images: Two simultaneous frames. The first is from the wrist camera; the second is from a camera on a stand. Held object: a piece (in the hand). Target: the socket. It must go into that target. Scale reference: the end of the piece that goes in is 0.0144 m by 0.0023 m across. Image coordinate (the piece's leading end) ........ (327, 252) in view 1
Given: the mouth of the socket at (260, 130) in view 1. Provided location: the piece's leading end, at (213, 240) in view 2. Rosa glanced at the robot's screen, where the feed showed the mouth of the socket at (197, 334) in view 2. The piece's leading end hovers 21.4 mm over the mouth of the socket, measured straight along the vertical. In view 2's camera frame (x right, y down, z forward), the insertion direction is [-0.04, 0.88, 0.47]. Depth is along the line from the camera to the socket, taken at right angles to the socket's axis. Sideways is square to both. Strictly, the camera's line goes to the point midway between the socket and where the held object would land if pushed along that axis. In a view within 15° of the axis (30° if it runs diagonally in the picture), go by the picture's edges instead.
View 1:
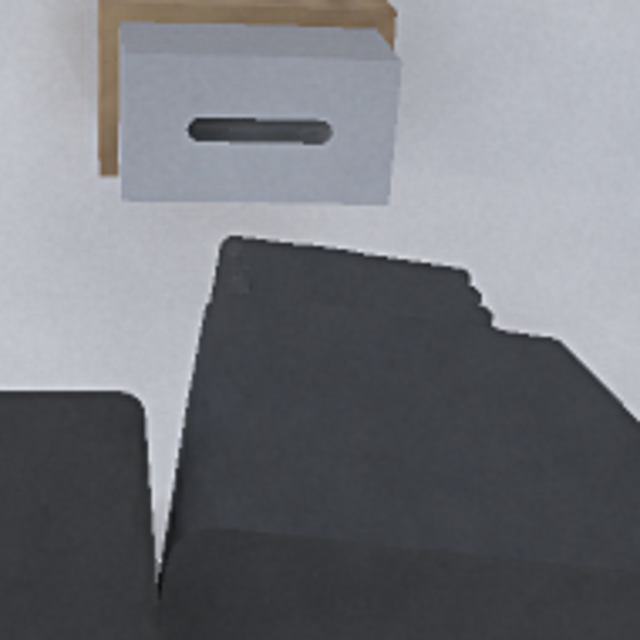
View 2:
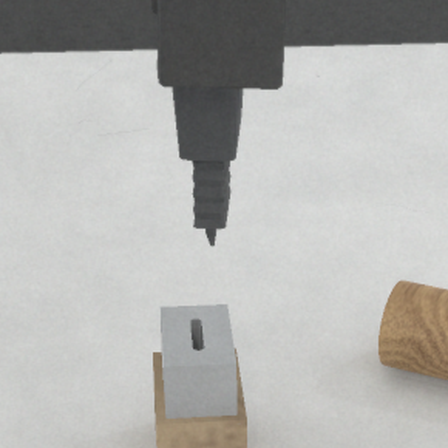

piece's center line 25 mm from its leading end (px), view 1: (380, 389)
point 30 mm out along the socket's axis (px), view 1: (303, 247)
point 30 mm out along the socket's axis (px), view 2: (194, 212)
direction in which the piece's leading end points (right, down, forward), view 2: [-0.04, 0.88, 0.47]
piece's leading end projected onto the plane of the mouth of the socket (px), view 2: (214, 325)
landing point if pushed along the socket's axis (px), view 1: (294, 169)

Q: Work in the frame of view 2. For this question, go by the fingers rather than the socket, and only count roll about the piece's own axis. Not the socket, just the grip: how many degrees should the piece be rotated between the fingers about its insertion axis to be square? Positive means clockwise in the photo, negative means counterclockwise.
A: -7°

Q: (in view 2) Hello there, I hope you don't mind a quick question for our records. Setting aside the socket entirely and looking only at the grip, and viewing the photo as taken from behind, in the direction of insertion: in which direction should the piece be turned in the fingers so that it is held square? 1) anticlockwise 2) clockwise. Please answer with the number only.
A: 1

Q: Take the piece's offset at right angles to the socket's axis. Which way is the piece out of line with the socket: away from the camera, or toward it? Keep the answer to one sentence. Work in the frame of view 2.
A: It is out of line away from the camera.

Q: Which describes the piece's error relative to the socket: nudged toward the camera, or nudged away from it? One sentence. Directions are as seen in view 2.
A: It's nudged away from the camera.

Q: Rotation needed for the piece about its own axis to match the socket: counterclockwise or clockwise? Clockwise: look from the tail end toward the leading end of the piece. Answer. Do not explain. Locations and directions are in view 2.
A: counterclockwise

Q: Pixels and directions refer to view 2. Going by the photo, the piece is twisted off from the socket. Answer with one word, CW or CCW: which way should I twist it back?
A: CCW

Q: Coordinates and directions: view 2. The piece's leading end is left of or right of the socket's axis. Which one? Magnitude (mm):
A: 3.9 mm right

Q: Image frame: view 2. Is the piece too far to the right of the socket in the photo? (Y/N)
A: Y

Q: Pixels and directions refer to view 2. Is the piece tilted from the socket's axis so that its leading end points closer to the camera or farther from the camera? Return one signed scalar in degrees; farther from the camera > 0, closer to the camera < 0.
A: 0

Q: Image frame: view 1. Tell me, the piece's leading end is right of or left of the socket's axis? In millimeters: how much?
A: 1.8 mm right

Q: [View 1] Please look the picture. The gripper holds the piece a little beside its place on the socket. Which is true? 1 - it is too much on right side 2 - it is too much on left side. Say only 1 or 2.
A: 1
